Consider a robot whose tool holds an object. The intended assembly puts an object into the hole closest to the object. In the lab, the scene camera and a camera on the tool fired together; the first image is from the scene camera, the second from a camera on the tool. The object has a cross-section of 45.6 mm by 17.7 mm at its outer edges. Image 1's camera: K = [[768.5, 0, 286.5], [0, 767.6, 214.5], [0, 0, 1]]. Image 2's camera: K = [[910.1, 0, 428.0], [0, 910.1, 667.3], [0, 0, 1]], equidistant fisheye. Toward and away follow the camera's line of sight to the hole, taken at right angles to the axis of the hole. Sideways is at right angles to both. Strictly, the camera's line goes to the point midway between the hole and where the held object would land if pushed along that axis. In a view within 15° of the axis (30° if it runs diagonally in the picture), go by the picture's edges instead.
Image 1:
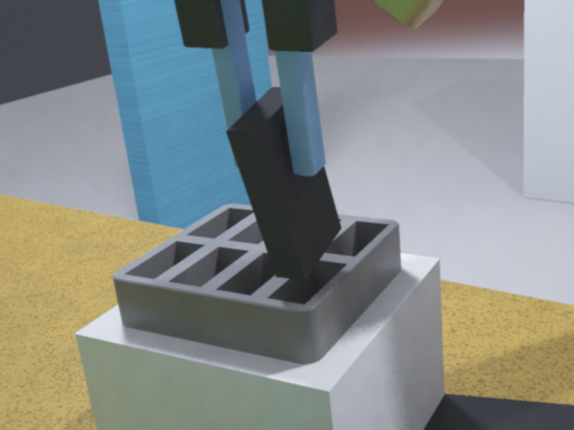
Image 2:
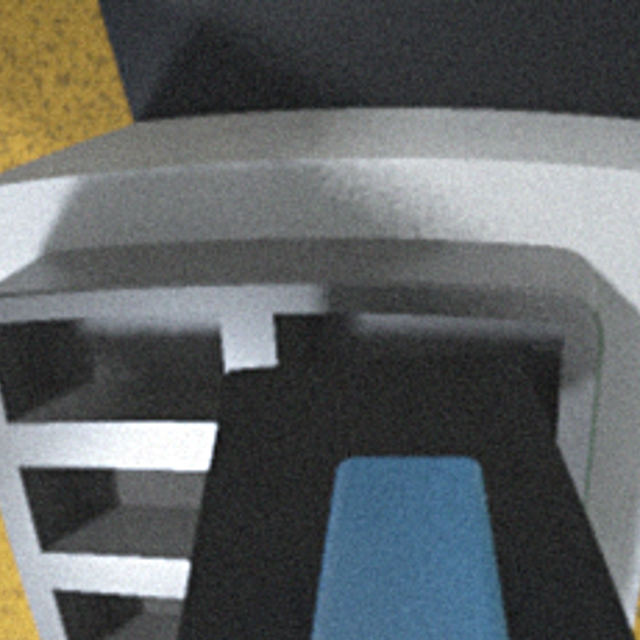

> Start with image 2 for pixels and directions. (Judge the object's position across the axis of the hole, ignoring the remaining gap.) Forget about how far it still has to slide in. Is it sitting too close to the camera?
No

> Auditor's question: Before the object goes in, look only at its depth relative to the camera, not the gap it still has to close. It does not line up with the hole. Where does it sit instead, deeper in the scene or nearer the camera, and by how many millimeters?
Deeper in the scene, 1.7 mm

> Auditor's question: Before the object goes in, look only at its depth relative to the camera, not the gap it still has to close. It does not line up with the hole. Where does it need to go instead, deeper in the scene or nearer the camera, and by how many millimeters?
Nearer the camera, 1.7 mm

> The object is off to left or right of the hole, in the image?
Left

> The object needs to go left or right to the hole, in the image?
Right

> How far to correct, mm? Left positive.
-4.1 mm

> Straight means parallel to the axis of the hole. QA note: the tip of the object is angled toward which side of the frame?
Left
